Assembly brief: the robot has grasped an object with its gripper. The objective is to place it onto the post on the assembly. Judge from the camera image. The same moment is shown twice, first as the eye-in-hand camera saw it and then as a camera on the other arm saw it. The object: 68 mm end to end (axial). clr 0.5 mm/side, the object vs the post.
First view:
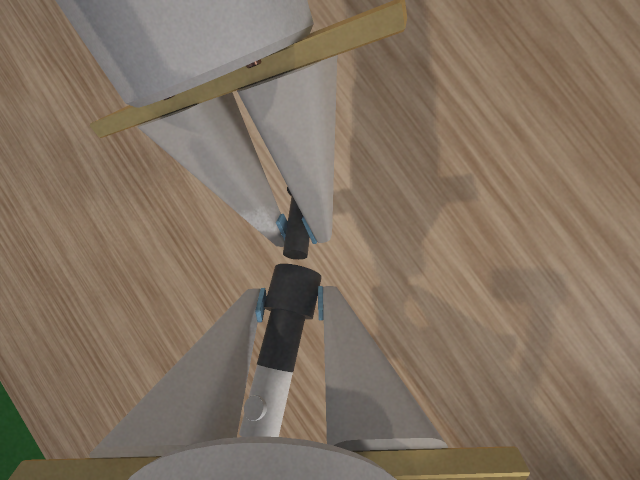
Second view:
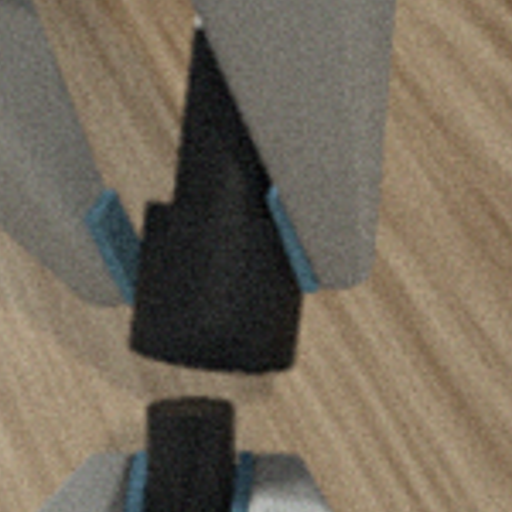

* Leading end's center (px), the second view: (211, 356)
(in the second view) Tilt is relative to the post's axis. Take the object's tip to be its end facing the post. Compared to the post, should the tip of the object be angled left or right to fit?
Right.
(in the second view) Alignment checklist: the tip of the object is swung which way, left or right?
left
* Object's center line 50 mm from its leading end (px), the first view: (270, 386)
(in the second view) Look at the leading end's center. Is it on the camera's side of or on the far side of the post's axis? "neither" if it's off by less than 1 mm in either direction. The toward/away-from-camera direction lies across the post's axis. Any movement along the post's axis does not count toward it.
Far side
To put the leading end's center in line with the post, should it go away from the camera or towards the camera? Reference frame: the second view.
Towards
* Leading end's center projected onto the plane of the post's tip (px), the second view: (212, 391)
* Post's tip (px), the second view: (190, 406)
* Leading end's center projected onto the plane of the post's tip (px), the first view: (299, 262)
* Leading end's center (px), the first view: (298, 271)
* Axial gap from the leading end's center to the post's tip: 0.005 m
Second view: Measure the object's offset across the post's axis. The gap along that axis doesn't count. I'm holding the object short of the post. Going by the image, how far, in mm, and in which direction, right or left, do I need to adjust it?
3 mm, left
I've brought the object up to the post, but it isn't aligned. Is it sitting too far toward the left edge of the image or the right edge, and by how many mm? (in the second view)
The right edge, 3 mm
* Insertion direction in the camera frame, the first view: [0.09, -0.90, 0.43]
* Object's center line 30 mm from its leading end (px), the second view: (240, 134)
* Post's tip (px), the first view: (295, 254)
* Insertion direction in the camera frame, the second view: [0.00, 0.99, 0.10]
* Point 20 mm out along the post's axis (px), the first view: (289, 298)
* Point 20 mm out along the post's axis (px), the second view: (188, 249)
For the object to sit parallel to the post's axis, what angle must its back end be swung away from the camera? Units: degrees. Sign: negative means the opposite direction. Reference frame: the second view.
0
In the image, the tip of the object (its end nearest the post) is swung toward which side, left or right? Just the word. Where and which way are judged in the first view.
right
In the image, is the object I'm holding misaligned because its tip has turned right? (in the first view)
Yes
